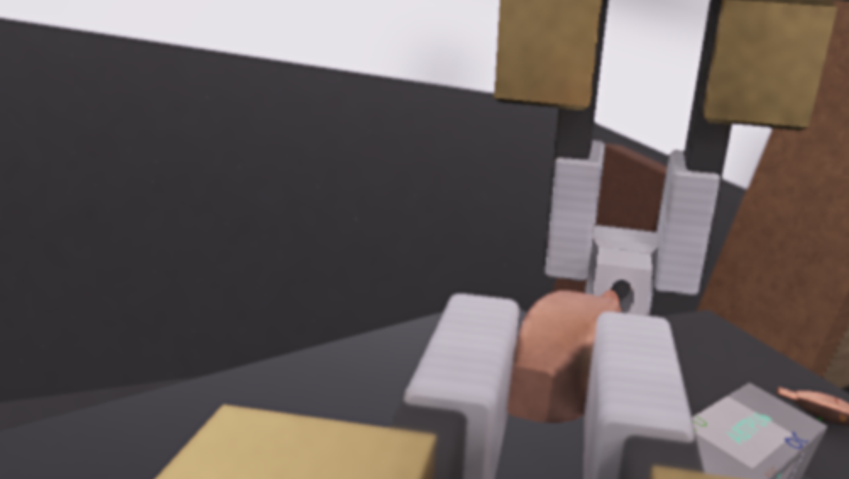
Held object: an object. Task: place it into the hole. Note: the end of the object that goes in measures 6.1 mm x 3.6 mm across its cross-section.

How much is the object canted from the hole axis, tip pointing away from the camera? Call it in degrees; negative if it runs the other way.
+8

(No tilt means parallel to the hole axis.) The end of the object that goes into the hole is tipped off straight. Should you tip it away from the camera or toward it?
toward

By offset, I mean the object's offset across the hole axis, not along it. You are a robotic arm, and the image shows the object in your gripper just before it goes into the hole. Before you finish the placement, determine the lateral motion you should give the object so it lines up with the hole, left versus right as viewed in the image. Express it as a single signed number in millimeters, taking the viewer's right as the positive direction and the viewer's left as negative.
+2 mm

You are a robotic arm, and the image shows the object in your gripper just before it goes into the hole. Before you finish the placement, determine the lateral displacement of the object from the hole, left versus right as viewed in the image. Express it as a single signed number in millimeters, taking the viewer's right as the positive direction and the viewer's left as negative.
-2 mm

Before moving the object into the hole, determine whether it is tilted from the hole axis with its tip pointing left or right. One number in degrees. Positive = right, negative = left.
+9

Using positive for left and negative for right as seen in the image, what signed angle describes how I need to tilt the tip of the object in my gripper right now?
9°
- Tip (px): x=608, y=307
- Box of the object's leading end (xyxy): [598, 289, 619, 324]
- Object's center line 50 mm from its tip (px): x=532, y=390
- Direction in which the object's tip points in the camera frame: [0.33, -0.13, 0.94]
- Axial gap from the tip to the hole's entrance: 5 mm
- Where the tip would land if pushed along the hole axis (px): x=609, y=297
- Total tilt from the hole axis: 12°
